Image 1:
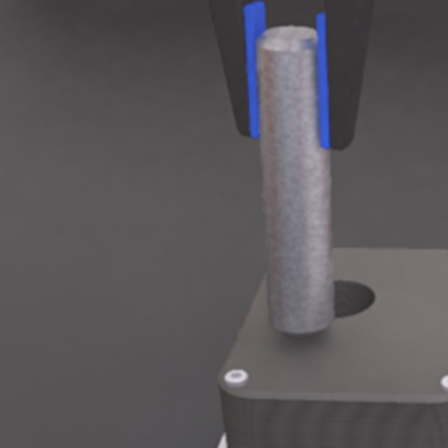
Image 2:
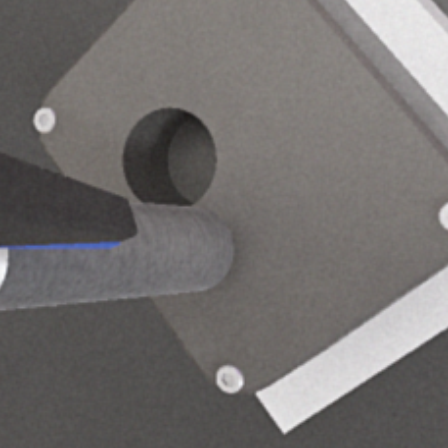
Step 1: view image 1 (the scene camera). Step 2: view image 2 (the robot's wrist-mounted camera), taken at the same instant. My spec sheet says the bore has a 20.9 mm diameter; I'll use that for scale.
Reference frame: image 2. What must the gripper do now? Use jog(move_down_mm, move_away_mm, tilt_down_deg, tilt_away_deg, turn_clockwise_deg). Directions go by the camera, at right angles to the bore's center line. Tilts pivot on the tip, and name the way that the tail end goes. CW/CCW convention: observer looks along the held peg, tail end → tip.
jog(-18.3, 5.7, 5, -1, 0)
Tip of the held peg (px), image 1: (301,326)
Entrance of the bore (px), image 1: (335,299)
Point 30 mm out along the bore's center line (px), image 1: (326,193)
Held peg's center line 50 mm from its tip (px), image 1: (294,134)
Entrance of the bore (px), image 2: (168,160)
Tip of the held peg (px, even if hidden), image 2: (198,249)
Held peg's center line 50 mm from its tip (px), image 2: (54,250)
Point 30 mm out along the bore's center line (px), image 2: (92,160)
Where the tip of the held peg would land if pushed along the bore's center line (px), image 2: (203,248)
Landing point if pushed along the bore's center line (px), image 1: (302,333)
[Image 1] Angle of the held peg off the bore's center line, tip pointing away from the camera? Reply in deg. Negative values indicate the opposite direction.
-4
